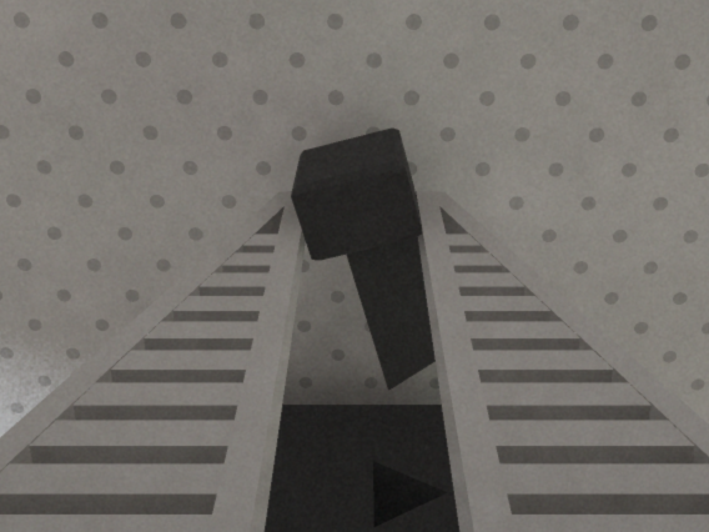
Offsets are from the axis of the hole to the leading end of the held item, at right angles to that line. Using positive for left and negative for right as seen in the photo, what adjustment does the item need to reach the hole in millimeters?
+1.1 mm

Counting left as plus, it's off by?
-1.1 mm

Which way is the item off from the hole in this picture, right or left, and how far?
Right, 1.1 mm

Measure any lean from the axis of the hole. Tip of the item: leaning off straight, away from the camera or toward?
Away

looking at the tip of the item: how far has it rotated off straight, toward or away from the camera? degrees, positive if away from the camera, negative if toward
+2.0°

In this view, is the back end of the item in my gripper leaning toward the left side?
Yes

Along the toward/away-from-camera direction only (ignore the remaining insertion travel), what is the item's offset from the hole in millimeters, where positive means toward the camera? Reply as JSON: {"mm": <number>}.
{"mm": -16.5}

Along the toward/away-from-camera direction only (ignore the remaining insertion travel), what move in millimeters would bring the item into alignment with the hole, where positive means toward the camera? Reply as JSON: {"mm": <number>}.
{"mm": 16.5}

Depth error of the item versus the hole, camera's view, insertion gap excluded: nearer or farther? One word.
farther
